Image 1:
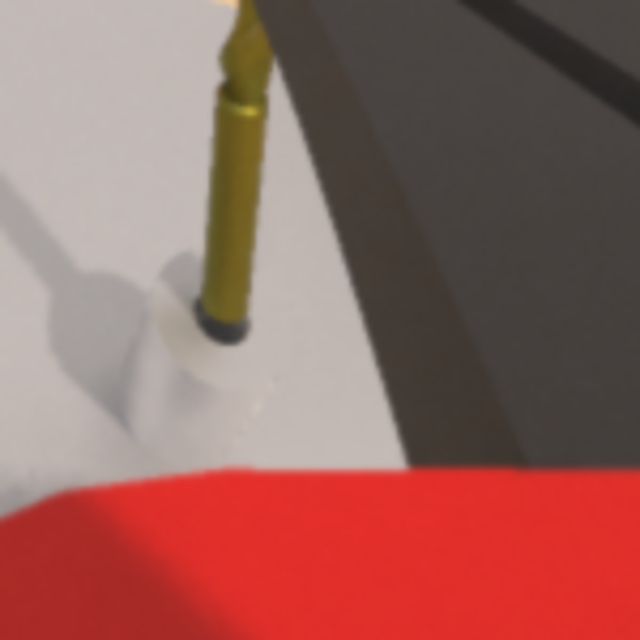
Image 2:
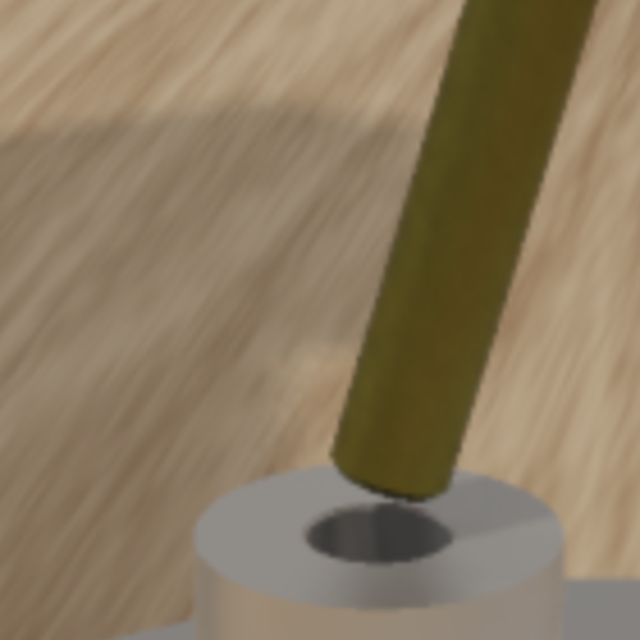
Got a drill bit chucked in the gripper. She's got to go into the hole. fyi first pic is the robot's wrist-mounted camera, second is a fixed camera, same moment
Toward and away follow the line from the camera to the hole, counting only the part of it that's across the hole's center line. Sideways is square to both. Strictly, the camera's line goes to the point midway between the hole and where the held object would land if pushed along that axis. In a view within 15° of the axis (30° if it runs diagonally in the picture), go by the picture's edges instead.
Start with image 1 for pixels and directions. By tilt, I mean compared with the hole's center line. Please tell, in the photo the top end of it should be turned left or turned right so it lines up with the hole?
right
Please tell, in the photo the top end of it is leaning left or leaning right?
left
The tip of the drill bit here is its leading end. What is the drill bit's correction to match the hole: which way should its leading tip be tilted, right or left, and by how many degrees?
Left, 13 degrees
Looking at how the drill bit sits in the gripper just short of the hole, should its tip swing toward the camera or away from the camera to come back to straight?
Its tip should swing 10° away from the camera.
